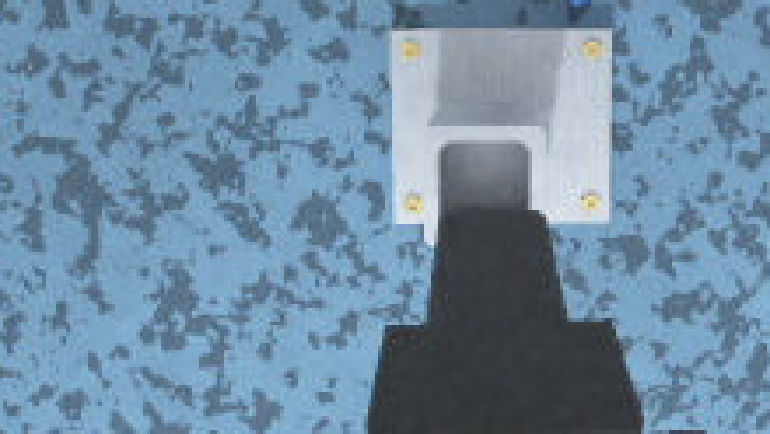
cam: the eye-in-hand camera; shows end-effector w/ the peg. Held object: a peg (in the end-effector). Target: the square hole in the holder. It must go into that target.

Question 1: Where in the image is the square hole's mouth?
(484, 186)
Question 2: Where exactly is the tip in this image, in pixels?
(493, 262)
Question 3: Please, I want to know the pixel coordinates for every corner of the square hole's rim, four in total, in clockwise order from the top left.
(438, 142), (529, 141), (529, 229), (440, 230)
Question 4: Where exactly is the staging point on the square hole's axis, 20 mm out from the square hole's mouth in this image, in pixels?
(482, 204)
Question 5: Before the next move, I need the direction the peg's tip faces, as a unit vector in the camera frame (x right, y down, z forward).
[-0.12, -0.40, 0.91]
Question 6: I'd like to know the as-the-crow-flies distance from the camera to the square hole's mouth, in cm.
28.4 cm
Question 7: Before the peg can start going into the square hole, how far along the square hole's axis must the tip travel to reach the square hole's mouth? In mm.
Unclear when looking along the axis: about 71 to 100 mm. A side view would help.
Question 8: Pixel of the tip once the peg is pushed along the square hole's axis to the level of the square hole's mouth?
(497, 176)
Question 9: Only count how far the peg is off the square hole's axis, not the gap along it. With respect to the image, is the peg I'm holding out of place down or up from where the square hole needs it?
up
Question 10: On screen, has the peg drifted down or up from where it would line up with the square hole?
Up
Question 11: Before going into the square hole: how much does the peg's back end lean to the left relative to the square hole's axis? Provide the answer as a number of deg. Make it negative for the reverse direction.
-1
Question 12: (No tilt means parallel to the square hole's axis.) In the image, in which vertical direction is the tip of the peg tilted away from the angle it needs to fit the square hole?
Up
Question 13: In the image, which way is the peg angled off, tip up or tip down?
Tip up
